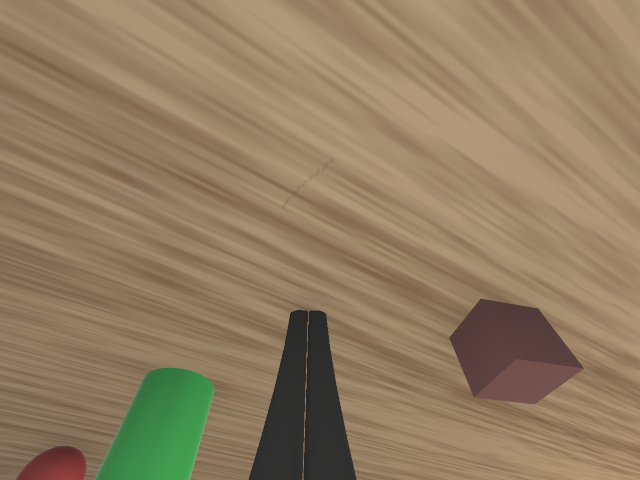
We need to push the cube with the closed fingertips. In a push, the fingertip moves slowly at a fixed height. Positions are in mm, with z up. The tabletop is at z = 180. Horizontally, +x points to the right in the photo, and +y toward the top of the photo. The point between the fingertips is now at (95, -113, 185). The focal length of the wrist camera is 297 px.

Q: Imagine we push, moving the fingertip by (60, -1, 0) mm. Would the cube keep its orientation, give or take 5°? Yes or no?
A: No

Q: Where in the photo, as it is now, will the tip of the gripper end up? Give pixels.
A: (486, 319)

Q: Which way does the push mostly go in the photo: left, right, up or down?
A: right

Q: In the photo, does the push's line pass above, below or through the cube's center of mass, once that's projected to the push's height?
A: Above it
